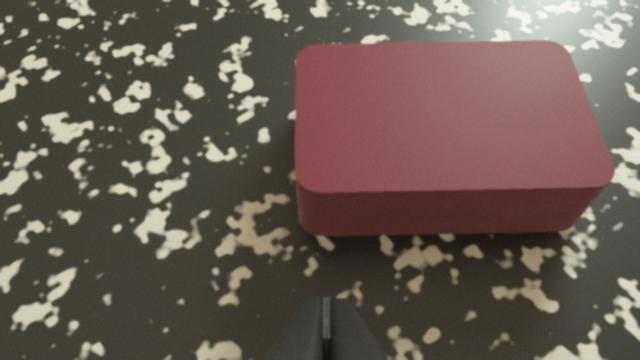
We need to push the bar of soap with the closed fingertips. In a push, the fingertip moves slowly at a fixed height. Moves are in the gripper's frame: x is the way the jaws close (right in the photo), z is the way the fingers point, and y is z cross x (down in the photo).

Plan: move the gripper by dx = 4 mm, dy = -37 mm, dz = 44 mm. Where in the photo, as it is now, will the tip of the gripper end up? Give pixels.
[339, 150]

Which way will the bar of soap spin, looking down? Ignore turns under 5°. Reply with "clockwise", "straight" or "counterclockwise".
clockwise
